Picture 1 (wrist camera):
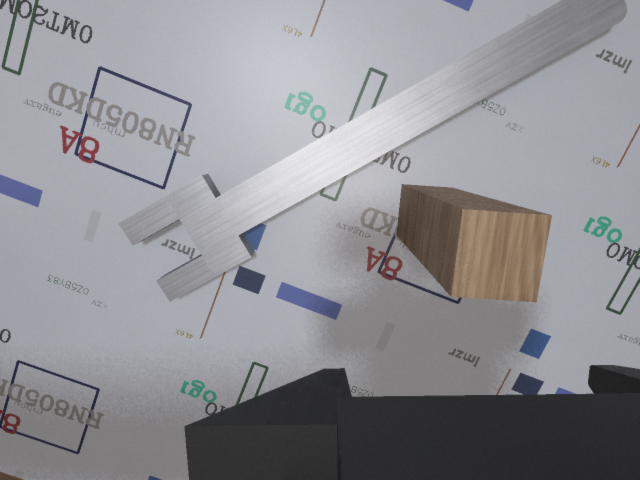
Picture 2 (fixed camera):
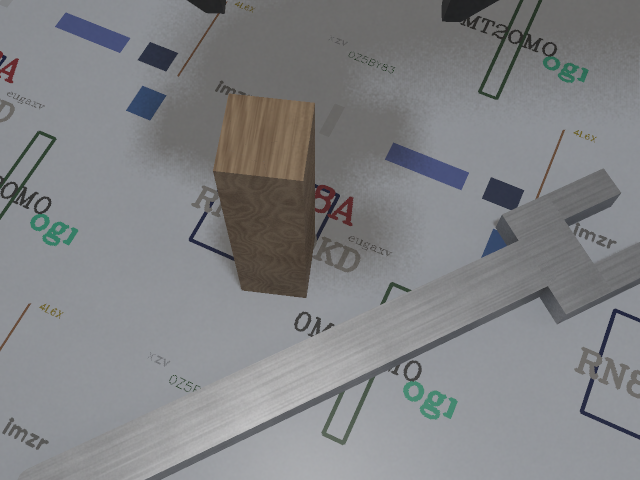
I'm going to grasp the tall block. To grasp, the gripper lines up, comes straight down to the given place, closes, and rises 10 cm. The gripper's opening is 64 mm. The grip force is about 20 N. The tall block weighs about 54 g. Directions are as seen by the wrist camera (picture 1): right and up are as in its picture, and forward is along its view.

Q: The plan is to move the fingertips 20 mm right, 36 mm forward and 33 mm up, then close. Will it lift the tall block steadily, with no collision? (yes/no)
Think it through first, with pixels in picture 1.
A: Open fingertips: (397, 248) and (582, 246)
Their height above the table: 98 mm
Way in: clear.
The fingers overlap it by 10 mm from their tips.
Width at the pads: 29 mm
Once gripped, the pads press on it about 5° from head-on.
Weight: about 54 g
Center of mass: (451, 228), 1 mm horizontally from the middle of where it's gripped
The pads can hold that.
Answer: yes
